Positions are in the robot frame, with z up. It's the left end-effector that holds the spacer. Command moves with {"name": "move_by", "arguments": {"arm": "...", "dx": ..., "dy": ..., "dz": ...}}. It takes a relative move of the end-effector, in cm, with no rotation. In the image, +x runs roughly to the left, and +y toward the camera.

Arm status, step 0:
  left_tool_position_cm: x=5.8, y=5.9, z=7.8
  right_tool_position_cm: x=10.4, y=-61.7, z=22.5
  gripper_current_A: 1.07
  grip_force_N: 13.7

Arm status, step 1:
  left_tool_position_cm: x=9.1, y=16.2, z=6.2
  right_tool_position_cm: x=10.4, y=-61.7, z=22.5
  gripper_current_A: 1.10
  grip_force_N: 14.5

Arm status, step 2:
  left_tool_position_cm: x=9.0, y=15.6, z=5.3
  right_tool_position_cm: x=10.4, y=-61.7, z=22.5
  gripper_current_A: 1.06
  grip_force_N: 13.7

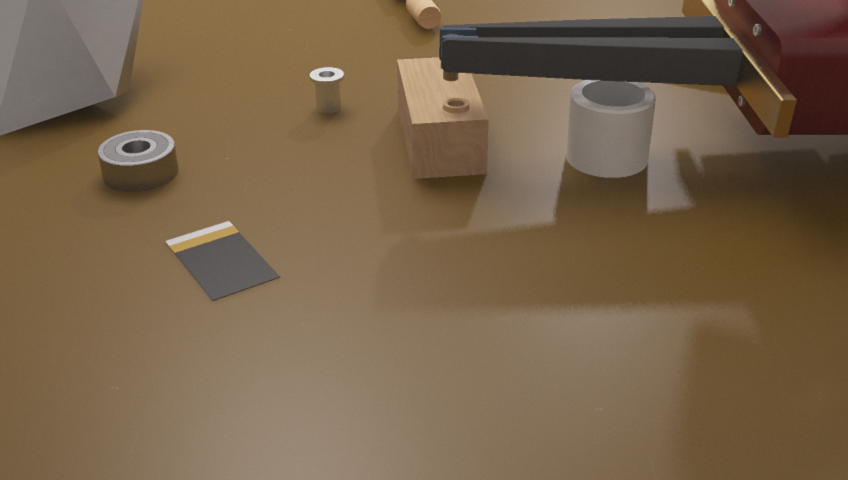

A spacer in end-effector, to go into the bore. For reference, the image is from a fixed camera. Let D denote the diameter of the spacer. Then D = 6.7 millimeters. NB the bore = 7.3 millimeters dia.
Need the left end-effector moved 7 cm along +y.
{"name": "move_by", "arguments": {"arm": "left", "dx": 0.0, "dy": 7.0, "dz": 0.0}}
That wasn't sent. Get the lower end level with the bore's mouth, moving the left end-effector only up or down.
{"name": "move_by", "arguments": {"arm": "left", "dx": 0.0, "dy": 0.0, "dz": -1.0}}
